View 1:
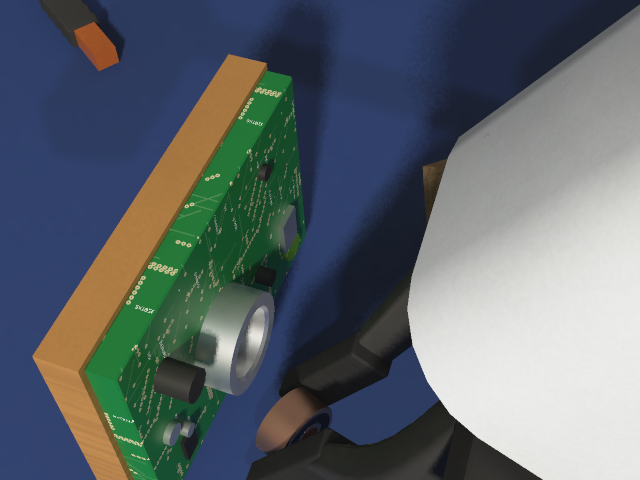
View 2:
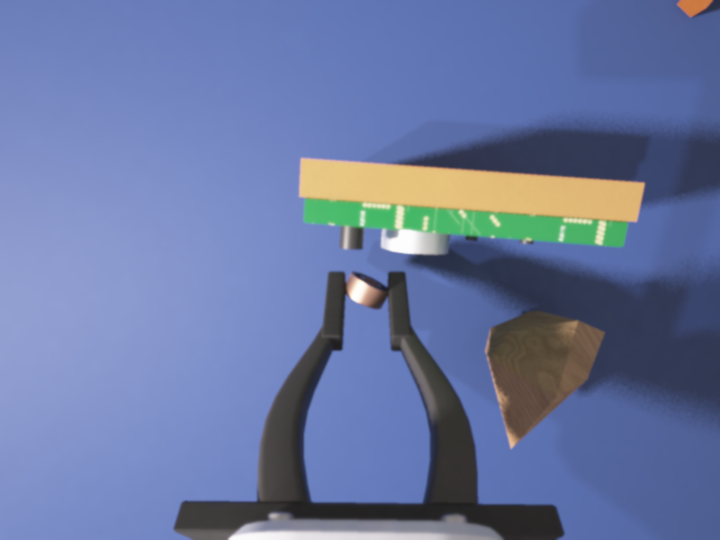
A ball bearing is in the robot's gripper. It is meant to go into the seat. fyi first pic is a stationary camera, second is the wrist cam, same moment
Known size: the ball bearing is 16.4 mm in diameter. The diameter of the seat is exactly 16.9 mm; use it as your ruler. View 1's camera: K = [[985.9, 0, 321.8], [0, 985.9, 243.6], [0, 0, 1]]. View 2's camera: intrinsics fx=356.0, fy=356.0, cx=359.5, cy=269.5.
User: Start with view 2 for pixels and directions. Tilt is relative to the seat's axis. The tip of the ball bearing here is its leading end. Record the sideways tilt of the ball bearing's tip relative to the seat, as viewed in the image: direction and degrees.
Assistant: Right, 22°
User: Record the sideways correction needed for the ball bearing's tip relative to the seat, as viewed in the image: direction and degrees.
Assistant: Left, 22°
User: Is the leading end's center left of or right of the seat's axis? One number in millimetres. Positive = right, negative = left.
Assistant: -15
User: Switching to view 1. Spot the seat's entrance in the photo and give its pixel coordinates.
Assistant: (252, 344)
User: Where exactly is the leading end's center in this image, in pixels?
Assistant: (282, 417)
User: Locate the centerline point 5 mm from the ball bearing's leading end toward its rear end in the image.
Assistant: (298, 431)
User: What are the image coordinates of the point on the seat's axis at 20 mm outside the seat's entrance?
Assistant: (334, 369)
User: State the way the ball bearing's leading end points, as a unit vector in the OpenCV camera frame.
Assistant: [-0.73, -0.53, 0.43]
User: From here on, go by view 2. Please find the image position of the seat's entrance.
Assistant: (414, 249)
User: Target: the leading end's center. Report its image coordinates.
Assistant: (370, 281)
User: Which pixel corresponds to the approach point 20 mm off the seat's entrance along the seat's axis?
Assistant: (408, 301)
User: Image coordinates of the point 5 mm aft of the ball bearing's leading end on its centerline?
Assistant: (365, 293)
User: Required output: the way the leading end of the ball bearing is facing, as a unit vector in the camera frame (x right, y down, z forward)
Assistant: [0.44, -0.88, -0.18]
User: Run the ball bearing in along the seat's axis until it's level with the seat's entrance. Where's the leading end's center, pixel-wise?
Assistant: (373, 246)
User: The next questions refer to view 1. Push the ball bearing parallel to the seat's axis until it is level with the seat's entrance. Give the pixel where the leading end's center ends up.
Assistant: (225, 399)
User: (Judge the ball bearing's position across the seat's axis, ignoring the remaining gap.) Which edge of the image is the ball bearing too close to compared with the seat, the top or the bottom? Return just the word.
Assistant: bottom
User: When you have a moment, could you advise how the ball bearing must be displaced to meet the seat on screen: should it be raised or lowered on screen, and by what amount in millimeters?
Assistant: Raised, 14 mm
